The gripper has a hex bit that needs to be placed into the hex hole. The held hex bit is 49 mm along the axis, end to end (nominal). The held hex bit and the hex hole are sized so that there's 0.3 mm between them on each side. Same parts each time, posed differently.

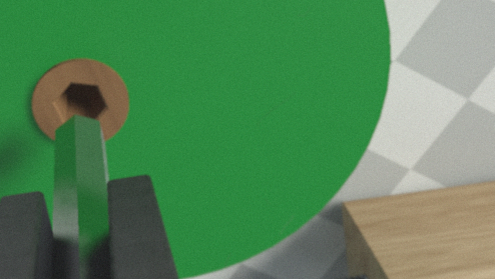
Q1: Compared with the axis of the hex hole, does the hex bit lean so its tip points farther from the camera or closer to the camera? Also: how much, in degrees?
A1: 1° closer
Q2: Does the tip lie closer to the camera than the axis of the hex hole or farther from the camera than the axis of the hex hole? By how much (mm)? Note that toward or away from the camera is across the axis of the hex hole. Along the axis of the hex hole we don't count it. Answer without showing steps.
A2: 0 mm
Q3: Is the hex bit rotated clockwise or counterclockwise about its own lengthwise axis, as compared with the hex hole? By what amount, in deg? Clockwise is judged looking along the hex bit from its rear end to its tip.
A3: 11° clockwise
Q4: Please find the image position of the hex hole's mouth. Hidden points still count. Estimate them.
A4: (80, 105)

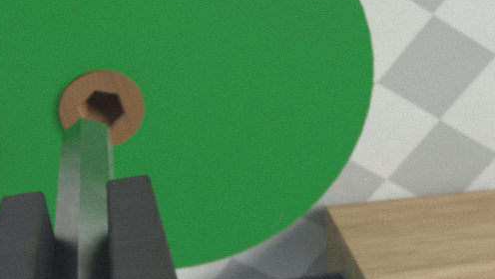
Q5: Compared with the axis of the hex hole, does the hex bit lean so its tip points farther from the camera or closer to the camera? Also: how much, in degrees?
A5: 0°
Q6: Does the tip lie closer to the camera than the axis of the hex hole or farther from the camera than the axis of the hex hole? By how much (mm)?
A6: 9 mm closer
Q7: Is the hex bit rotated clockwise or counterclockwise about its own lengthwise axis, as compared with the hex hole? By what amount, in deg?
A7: 7° clockwise
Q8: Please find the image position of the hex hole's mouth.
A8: (101, 110)

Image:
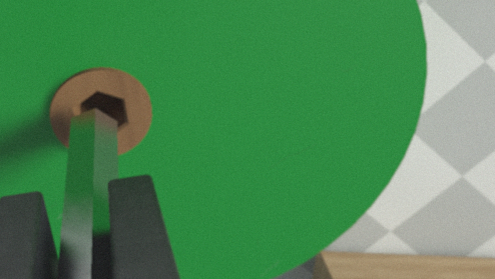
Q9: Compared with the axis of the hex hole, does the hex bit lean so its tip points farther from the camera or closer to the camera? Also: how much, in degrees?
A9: 1° closer
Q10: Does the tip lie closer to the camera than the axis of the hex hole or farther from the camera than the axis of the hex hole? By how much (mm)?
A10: 0 mm
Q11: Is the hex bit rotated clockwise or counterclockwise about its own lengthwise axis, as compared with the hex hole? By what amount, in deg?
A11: 15° clockwise
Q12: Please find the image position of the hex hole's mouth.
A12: (101, 115)

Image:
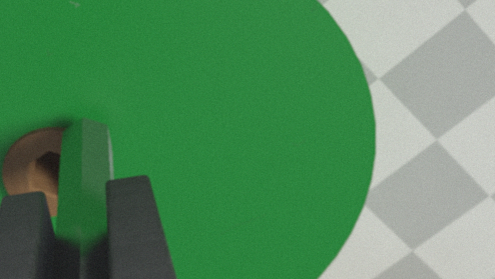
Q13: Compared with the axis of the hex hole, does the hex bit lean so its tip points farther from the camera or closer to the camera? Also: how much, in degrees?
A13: 0°
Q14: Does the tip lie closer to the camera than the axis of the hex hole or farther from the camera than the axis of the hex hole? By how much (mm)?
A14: 9 mm closer
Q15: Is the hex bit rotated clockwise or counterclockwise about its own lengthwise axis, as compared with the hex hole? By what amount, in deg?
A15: 4° counterclockwise
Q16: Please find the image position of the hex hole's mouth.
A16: (53, 174)

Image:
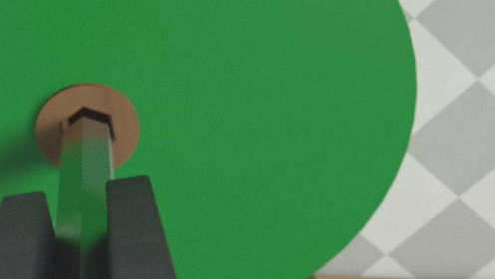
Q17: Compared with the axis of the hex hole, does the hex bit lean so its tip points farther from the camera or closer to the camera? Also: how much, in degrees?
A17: 0°
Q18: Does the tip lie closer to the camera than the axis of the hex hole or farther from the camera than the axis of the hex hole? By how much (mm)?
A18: 0 mm
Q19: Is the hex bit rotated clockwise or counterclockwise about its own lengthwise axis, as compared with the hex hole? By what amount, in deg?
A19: 0°
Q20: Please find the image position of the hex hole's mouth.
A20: (87, 132)

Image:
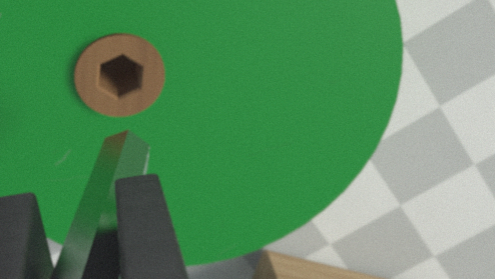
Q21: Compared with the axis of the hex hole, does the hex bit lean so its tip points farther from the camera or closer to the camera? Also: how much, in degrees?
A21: 7° farther
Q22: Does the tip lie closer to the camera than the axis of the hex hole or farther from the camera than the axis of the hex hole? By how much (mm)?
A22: 4 mm farther
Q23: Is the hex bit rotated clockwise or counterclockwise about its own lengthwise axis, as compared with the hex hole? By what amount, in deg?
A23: 1° clockwise
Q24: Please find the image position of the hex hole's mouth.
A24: (119, 77)

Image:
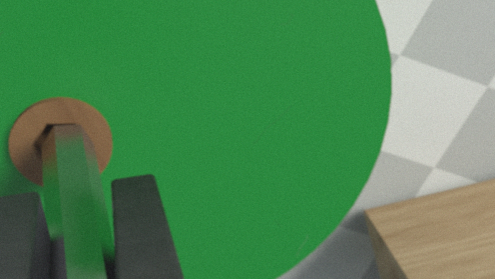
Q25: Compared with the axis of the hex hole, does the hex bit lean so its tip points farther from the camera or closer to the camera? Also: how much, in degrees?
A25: 2° farther
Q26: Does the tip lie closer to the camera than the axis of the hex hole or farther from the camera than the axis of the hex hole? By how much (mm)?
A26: 1 mm closer
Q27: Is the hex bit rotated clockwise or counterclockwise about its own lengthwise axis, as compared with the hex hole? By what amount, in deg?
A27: 0°
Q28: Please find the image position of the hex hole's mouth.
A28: (60, 146)

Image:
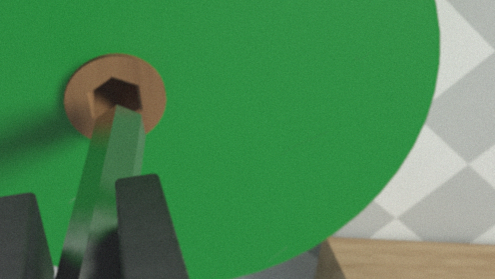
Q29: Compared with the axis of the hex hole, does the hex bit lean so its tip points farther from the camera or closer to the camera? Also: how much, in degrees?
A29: 0°
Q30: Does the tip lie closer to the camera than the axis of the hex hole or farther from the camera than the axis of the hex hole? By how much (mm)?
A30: 1 mm farther
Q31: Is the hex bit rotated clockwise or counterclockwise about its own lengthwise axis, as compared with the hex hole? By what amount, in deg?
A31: 1° counterclockwise
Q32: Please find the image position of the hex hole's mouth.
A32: (115, 101)
